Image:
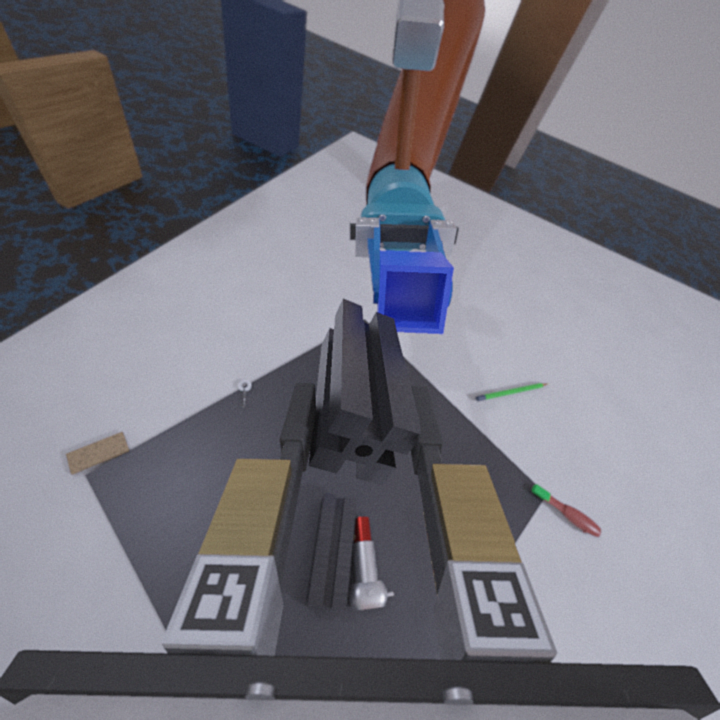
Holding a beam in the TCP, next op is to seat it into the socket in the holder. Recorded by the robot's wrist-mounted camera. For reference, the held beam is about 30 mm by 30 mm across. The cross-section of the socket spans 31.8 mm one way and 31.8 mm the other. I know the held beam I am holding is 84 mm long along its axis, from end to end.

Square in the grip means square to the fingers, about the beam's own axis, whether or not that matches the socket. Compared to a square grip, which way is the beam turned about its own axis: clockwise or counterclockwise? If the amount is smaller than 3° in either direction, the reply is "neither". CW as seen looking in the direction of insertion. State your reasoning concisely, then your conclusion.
Across its tip, its midline runs from (332, 321) to (381, 340)
Square in the fingers, that would run from (330, 330) to (384, 331)
So it's rolled about 23° clockwise
Final answer: Clockwise
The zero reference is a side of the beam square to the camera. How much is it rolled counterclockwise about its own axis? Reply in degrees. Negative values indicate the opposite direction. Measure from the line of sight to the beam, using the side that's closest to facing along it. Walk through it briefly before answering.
Across its tip, its midline runs from (332, 321) to (381, 340)
Square to the camera, that would run from (330, 332) to (384, 329)
So it's rolled about 27° clockwise
Final answer: -27
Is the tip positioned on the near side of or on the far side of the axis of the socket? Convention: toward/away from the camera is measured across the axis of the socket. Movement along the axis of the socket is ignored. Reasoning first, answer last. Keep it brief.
Tip at (357, 331), socket at (413, 301)
Gap along the axis ≈ 8.9 mm
Pushed straight in, it lands at (358, 324)
Its miss has a component of 18.7 px to the far side
Scale that way ≈ 1.68 px/mm
Offset = 18.7 / 1.68 = 11.1 mm
Final answer: Far side
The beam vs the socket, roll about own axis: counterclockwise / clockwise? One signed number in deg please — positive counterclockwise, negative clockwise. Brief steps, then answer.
Across its tip, its midline runs from (332, 321) to (381, 340)
Matched to the socket, that would run from (330, 330) to (384, 331)
So it's rolled about 23° clockwise
Final answer: -23
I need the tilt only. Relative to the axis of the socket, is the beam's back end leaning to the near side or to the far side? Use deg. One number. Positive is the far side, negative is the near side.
7
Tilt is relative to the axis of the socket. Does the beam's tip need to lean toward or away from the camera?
It needs to lean away from the camera.
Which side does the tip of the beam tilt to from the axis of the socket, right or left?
Left
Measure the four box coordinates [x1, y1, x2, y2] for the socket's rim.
[383, 271, 447, 329]
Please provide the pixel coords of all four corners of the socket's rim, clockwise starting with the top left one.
(386, 271), (447, 273), (438, 329), (383, 326)
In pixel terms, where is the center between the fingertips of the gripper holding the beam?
(361, 400)
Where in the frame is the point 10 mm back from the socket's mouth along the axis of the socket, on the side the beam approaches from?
(415, 307)
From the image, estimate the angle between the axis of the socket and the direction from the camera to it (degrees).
20°
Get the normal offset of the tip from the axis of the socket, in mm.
34.0 mm
